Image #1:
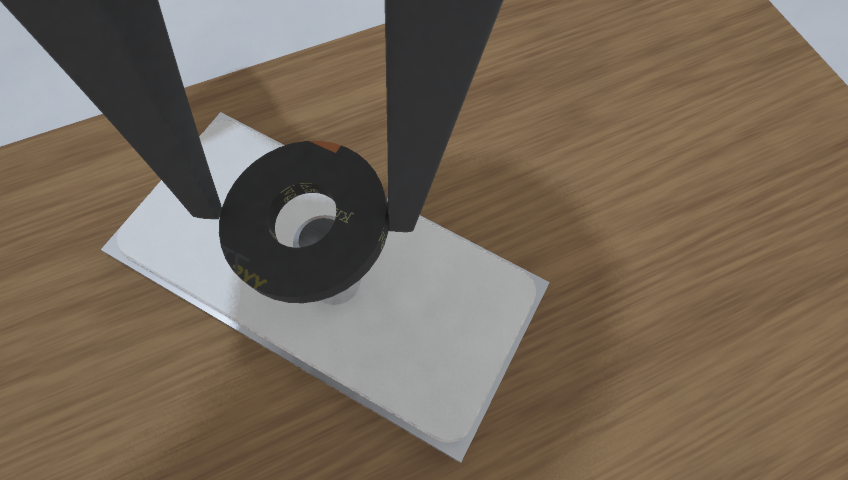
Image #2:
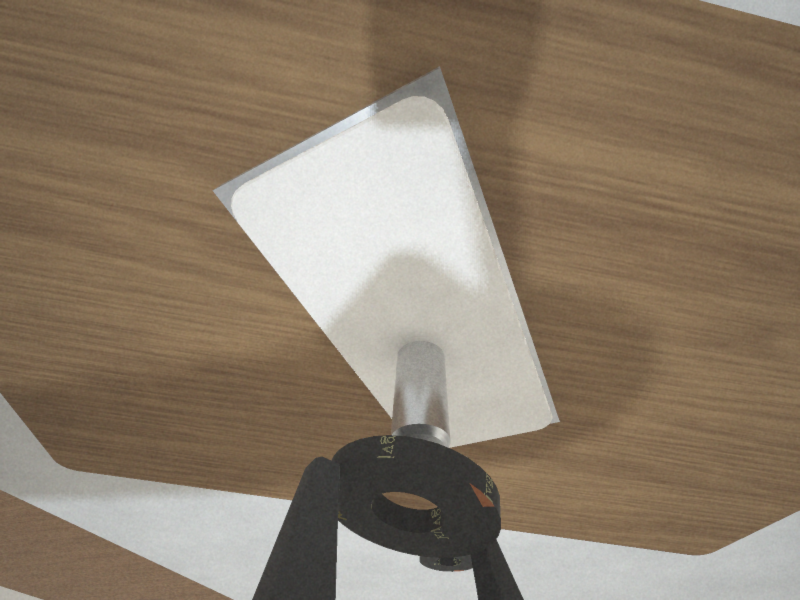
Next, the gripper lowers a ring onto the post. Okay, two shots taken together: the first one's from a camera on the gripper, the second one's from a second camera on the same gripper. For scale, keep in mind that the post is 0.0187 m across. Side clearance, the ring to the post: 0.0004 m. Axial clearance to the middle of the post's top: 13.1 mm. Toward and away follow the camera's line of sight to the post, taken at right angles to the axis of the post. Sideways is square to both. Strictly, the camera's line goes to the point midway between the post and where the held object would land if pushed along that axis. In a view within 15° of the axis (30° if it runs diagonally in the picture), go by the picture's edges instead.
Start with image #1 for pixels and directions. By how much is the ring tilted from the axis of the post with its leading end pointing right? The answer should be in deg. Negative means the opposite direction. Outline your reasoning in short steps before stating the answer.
Leading end at (308, 223)
10 mm back along its center line: (297, 208)
If it were straight, that would be at (302, 207)
The difference has a component of 5.8 px left
At about 3.79 px/mm, that's 5.8 / 3.79 = 1.5 mm
Its back end leans asin(1.5 / 10) = 9° that way, so its leading end points right
=> +9
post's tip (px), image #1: (322, 239)
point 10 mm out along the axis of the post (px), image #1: (318, 225)
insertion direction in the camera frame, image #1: [-0.04, 0.40, 0.91]
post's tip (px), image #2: (420, 447)
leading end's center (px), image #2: (411, 490)
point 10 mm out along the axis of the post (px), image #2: (420, 480)
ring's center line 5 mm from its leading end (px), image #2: (408, 508)
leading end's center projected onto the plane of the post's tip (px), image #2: (412, 445)
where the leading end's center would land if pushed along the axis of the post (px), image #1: (314, 241)

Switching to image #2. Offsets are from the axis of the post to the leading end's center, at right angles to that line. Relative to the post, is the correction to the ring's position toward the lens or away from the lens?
Away from the lens
